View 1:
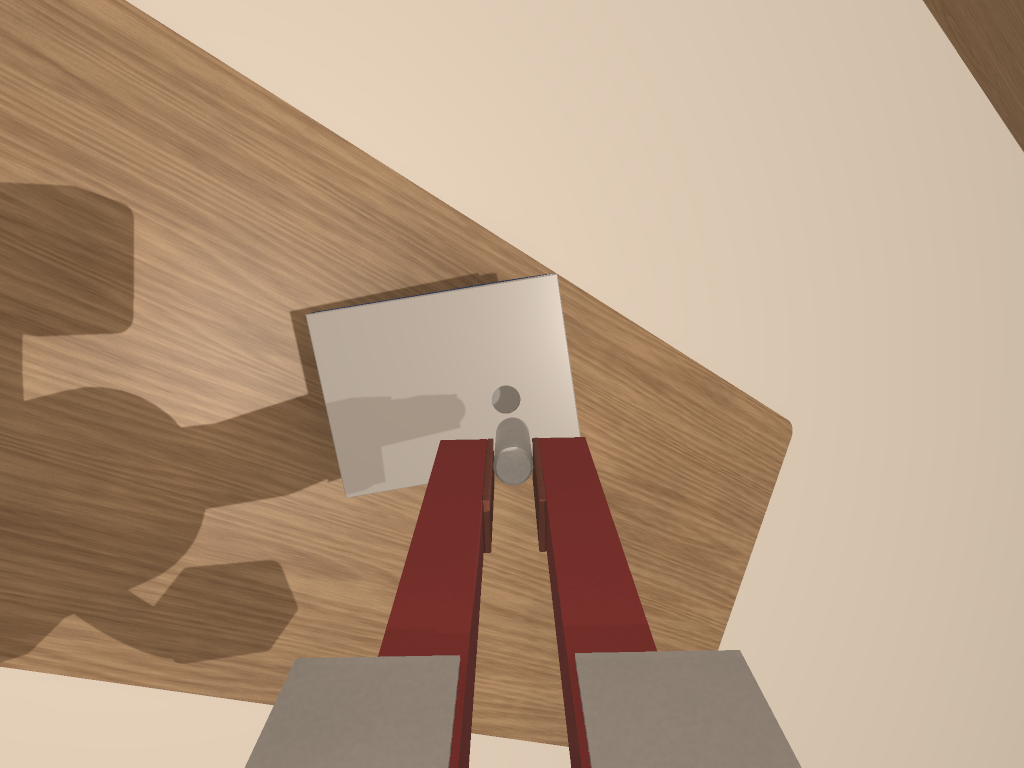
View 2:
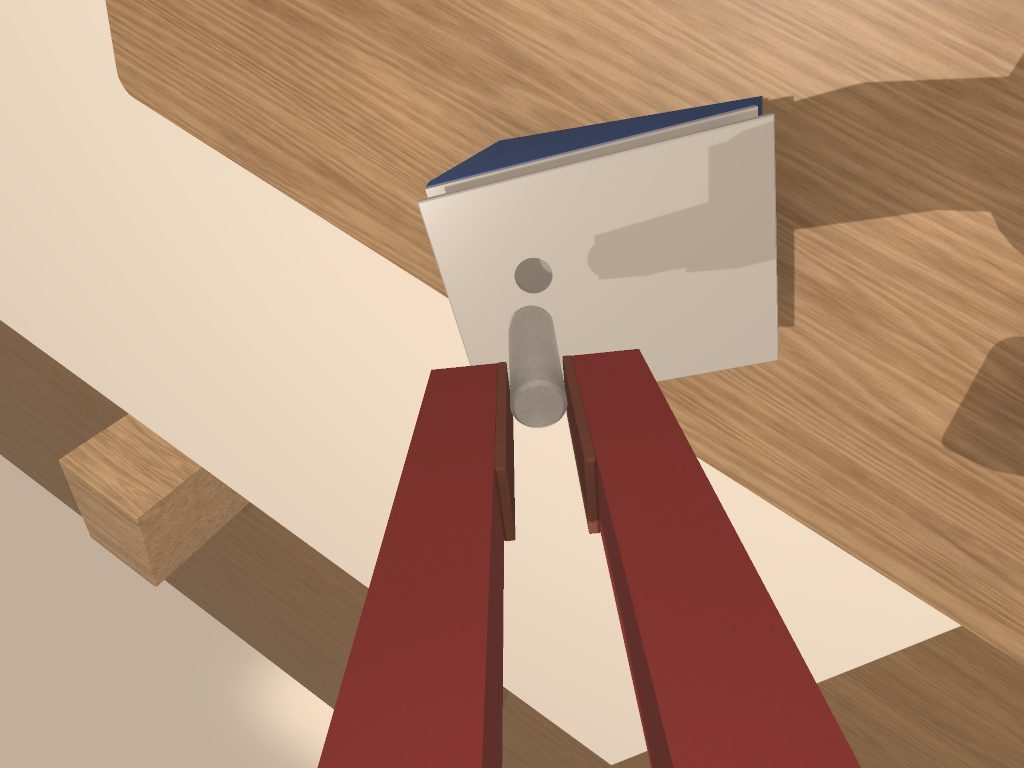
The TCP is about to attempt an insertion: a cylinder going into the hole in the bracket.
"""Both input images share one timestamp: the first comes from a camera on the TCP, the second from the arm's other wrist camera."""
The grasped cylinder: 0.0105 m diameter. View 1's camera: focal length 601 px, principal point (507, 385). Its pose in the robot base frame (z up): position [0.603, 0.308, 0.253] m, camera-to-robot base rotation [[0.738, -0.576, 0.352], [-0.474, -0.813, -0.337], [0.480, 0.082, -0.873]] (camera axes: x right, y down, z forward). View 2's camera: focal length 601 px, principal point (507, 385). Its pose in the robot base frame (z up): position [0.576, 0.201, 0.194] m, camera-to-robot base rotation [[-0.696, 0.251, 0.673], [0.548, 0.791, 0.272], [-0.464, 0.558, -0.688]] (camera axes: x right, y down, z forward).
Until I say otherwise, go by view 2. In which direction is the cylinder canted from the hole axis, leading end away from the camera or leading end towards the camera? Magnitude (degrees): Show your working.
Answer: If it were straight, the cylinder would be seen about 27° from end-on
It's seen about 26° from end-on
Its tail end leans 27 - 26 = 1° towards the camera, so its leading end points away from the camera
Answer: 1° away
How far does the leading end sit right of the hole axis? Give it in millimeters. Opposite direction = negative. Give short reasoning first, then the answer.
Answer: Leading end at (530, 325), hole at (533, 275)
Gap along the axis ≈ 38.2 mm
Pushed straight in, it lands at (533, 265)
Its miss has a component of 0.7 px left
Scale that way ≈ 3.5 px/mm
Offset = 0.7 / 3.5 = 0.2 mm
Answer: -0.2
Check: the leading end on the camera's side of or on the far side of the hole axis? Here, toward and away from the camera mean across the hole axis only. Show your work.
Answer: Leading end at (530, 325), hole at (533, 275)
Gap along the axis ≈ 38.2 mm
Pushed straight in, it lands at (533, 265)
Its miss has a component of 10.8 px towards the camera
Scale that way ≈ 3.31 px/mm
Offset = 10.8 / 3.31 = 3.3 mm
Answer: camera's side
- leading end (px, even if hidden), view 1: (512, 433)
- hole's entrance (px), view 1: (506, 399)
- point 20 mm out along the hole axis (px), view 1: (509, 410)
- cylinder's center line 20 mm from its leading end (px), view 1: (513, 451)
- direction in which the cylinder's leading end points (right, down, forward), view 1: [0.00, -0.18, 0.98]
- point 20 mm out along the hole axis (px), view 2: (532, 305)
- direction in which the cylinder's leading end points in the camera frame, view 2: [-0.01, -0.52, 0.85]
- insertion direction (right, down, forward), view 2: [0.05, -0.53, 0.84]
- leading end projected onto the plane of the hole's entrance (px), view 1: (505, 408)
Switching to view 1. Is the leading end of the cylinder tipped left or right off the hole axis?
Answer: right
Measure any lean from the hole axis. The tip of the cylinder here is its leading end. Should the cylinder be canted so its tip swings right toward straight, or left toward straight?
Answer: Left
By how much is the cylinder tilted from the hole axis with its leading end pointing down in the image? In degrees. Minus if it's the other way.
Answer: -1
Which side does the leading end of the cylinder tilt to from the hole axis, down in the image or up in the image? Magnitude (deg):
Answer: 1° up
